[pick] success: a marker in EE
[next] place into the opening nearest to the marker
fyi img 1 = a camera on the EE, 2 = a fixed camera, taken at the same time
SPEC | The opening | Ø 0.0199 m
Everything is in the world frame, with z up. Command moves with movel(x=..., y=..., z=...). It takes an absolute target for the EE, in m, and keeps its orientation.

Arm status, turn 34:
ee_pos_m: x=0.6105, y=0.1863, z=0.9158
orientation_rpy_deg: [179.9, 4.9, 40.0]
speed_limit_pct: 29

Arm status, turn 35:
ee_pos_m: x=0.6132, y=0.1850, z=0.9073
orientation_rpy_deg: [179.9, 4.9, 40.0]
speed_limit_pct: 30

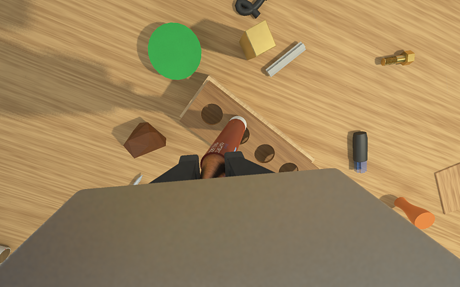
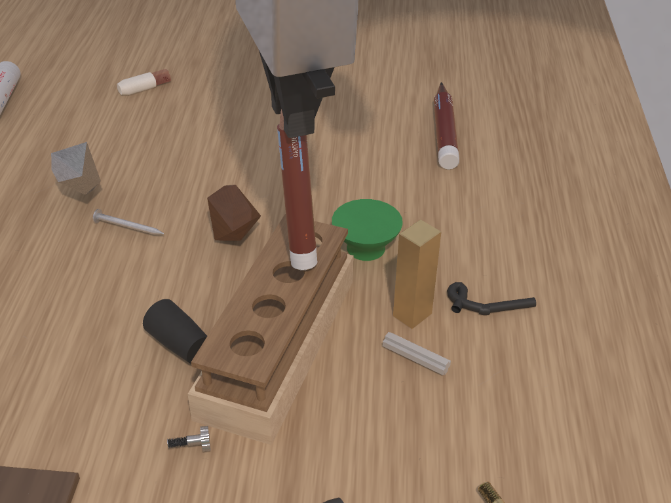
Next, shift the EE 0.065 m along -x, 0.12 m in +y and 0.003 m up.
movel(x=0.5482, y=0.3050, z=0.9103)
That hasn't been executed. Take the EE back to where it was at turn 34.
movel(x=0.6105, y=0.1863, z=0.9158)
